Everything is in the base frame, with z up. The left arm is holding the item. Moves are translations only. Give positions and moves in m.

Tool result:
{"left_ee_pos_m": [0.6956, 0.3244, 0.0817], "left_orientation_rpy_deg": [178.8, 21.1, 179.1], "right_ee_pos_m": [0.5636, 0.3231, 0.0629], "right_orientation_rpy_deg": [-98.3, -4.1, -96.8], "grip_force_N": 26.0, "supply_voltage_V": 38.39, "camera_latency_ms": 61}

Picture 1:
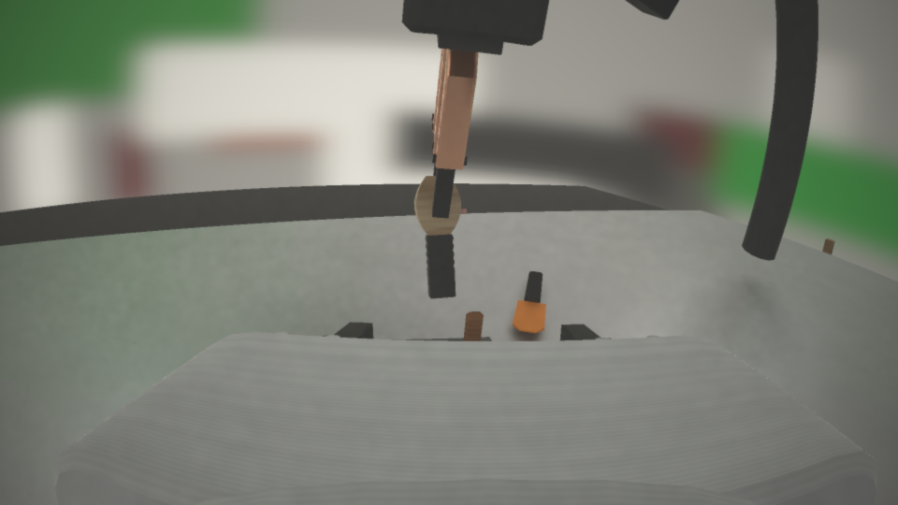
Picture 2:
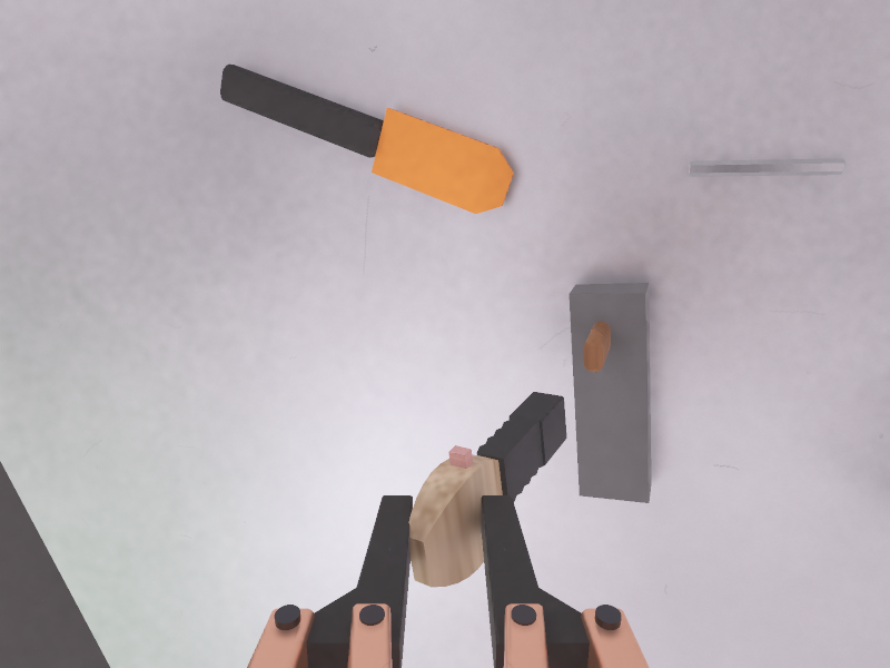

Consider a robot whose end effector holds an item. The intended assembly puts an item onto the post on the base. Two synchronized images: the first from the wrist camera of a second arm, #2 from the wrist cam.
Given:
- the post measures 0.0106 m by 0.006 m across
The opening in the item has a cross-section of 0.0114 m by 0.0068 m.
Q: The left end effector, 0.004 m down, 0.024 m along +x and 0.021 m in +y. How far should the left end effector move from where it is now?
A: [0.0240, 0.0210, -0.0040]

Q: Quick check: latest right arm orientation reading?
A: [-98.3, -4.1, -96.8]
